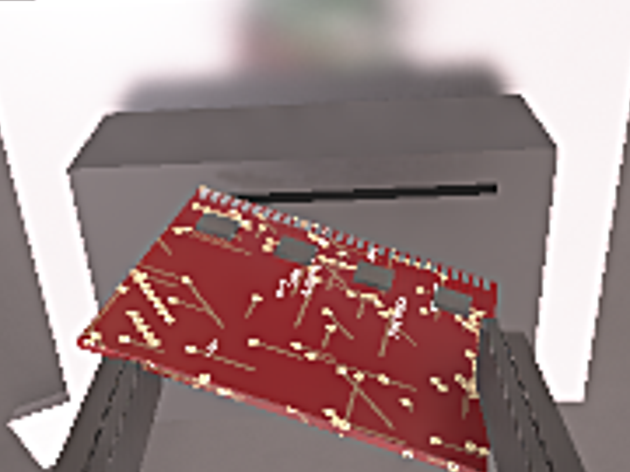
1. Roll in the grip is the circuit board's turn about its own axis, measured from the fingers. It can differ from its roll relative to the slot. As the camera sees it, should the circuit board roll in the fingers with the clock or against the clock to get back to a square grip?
against the clock
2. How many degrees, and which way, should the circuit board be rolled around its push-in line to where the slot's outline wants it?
16.9° counterclockwise.
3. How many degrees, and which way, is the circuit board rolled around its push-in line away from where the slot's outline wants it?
16.9° clockwise.
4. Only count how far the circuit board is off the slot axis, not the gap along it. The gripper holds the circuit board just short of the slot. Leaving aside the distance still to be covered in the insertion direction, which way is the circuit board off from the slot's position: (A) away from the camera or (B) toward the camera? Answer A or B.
A
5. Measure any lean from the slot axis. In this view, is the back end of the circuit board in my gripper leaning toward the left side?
Yes
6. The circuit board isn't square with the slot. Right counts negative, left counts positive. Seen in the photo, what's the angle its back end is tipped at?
11.4°
